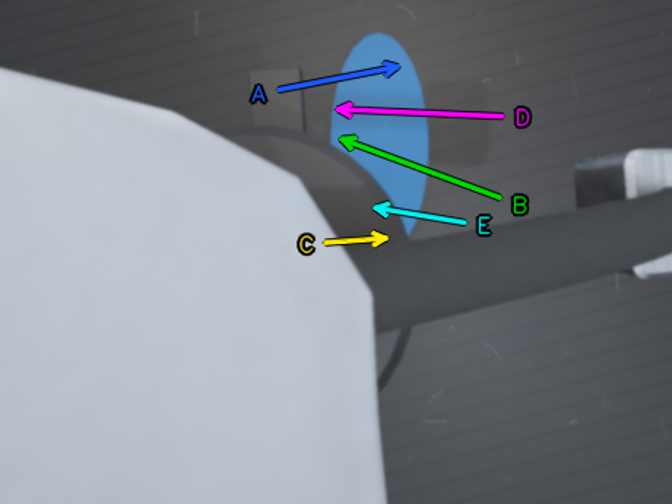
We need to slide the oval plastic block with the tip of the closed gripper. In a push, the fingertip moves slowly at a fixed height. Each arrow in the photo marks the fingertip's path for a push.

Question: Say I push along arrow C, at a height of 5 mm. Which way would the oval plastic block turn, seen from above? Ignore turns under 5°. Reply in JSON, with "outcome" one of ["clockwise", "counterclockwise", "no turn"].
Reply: {"outcome": "counterclockwise"}
